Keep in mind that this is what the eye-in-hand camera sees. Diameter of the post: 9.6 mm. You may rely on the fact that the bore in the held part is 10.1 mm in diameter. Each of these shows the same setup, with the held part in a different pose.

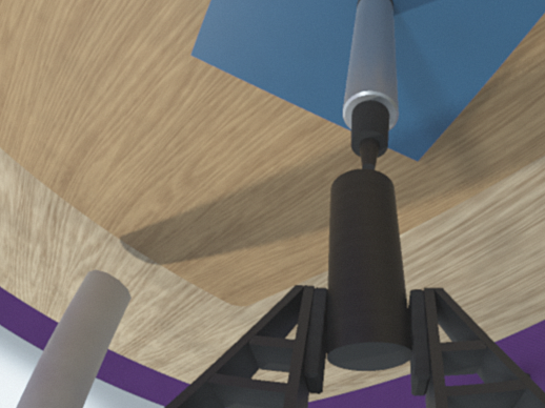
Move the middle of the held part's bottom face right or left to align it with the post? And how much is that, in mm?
Right, 1.1 mm
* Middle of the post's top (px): [368, 168]

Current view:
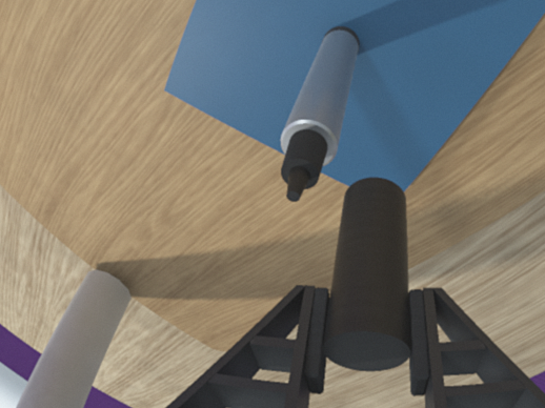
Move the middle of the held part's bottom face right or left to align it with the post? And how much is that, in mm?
Left, 16.6 mm
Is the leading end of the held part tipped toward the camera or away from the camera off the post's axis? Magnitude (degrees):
0.0°
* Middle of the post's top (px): [293, 196]

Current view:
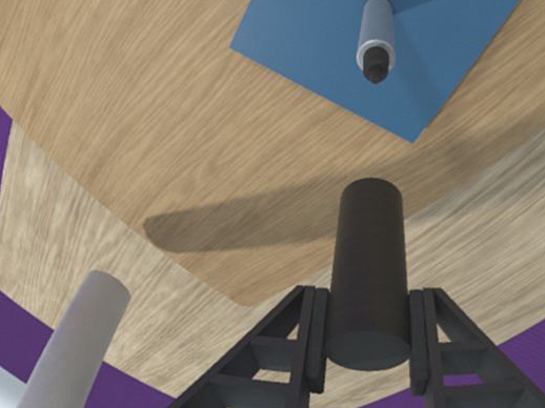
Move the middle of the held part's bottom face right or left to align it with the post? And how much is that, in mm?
0.0 mm
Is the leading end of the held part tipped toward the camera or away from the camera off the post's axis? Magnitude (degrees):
0.0°
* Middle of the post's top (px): [375, 80]

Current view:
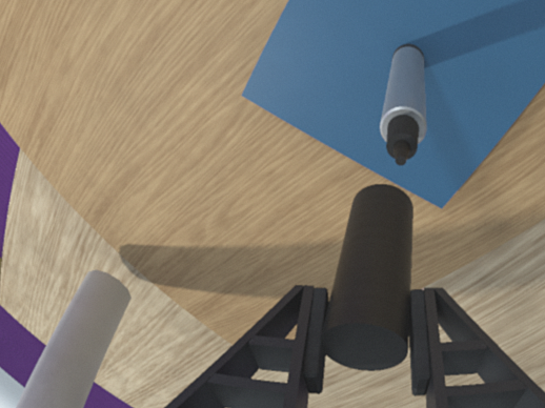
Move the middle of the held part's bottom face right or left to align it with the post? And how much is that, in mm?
Right, 3.0 mm
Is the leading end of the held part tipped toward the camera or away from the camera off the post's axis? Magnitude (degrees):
0.0°
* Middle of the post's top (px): [400, 161]

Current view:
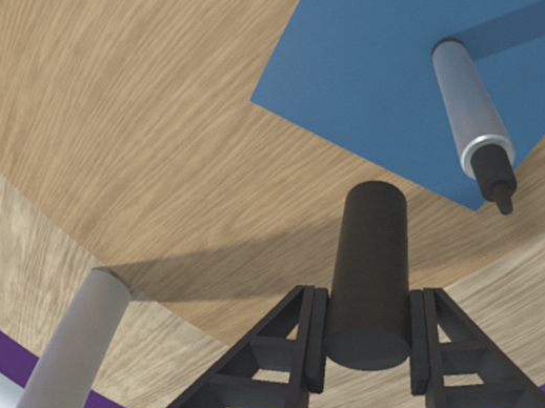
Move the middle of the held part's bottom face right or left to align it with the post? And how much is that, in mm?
Right, 26.7 mm
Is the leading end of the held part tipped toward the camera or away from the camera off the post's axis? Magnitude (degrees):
Away, 2.5°
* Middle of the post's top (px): [506, 210]

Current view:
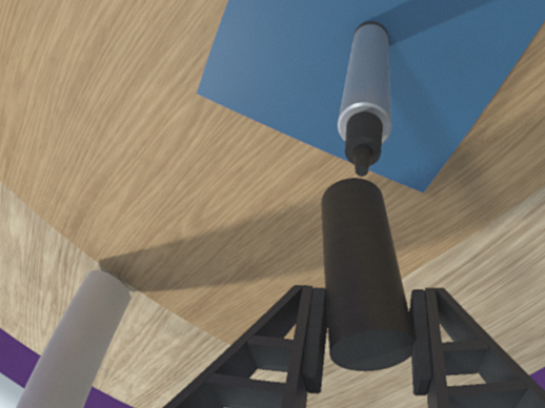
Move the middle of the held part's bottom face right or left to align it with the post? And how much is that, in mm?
Right, 1.5 mm
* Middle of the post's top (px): [361, 171]

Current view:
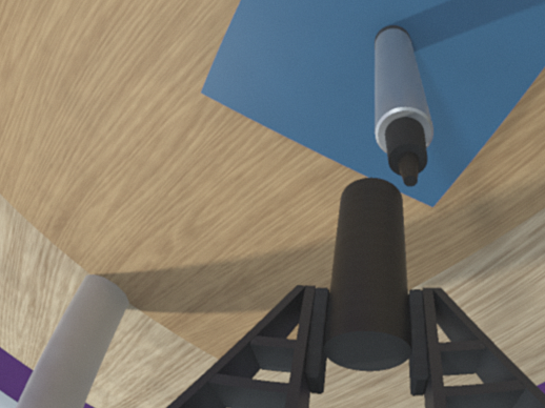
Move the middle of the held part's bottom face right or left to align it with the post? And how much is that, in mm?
Right, 8.1 mm
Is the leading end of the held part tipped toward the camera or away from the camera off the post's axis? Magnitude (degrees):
Toward, 1.8°
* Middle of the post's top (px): [410, 181]

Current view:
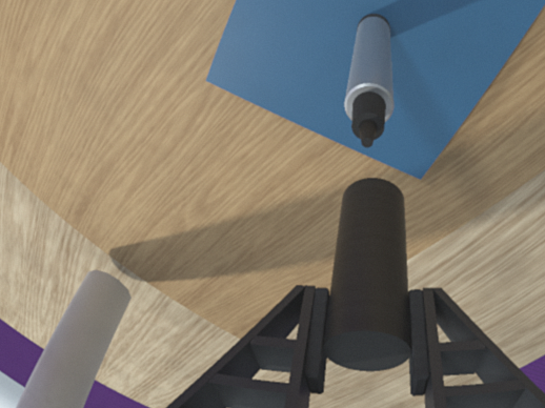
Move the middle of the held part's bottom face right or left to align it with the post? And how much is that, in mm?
Left, 1.9 mm
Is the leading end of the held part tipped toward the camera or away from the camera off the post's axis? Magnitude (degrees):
Away, 0.1°
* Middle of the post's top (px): [367, 142]
